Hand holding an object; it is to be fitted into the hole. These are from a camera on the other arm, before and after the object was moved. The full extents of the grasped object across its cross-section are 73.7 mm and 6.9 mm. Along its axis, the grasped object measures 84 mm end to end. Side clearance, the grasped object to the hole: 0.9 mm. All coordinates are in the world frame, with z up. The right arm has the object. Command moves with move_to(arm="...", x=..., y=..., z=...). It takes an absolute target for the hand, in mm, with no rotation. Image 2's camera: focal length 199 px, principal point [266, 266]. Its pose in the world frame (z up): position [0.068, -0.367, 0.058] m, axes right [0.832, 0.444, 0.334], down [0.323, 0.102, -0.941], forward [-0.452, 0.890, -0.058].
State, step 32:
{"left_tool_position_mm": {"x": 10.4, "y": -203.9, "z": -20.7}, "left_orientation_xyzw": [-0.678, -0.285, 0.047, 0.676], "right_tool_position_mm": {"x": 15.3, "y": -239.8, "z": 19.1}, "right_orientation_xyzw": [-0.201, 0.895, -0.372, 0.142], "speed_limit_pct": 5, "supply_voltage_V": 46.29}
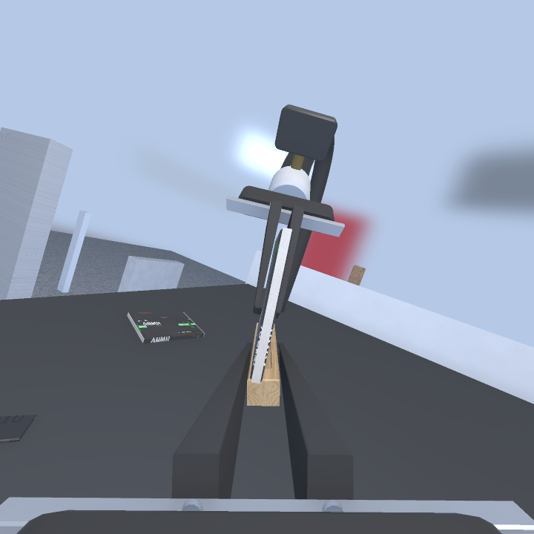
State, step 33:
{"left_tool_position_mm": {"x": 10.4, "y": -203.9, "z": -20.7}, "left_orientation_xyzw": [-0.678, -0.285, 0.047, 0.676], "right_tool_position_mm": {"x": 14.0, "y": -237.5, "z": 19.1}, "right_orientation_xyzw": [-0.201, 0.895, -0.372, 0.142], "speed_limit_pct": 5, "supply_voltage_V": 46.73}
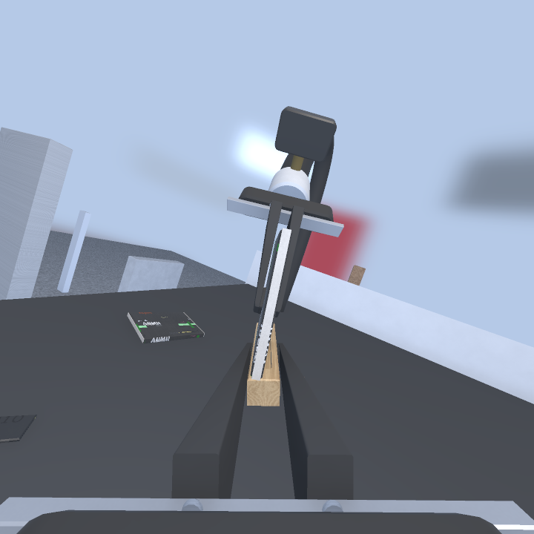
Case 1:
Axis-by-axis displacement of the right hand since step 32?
{"x": -1.3, "y": 2.3, "z": 0.0}
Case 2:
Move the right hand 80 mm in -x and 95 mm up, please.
move_to(arm="right", x=-66.0, y=-237.5, z=114.1)
